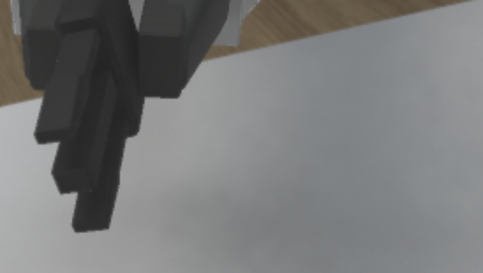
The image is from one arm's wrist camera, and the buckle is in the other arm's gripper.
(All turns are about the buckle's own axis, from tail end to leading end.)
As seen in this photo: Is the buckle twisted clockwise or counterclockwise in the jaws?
Counterclockwise
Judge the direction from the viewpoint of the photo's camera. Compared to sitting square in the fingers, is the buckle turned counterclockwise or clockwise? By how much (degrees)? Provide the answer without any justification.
Counterclockwise, 15°
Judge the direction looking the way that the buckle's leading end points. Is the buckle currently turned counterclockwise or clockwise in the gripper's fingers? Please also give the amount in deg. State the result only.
Clockwise, 15°
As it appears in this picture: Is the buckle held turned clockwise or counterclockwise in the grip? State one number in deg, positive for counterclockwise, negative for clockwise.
+15
